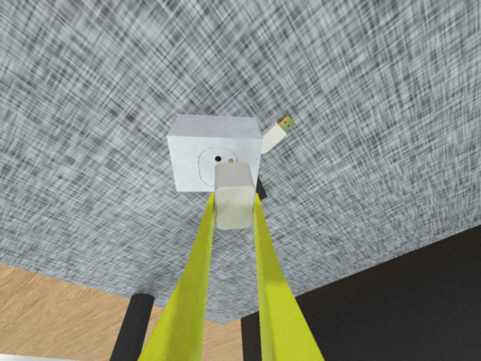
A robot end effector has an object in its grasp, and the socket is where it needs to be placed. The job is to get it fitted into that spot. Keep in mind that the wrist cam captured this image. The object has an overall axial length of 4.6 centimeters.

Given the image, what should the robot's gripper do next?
Roll the object 2° clockwise, as seen from its back end. Shift the object 10.3 mm left and 0.5 mm to the far side. Then push it straight in.
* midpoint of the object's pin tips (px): (230, 170)
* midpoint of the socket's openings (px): (218, 168)
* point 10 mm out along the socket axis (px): (217, 175)
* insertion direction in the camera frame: [-0.08, -0.62, 0.78]
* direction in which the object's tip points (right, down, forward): [-0.11, -0.62, 0.78]
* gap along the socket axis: 3.3 mm
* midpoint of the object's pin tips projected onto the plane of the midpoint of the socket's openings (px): (230, 168)
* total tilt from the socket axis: 2°
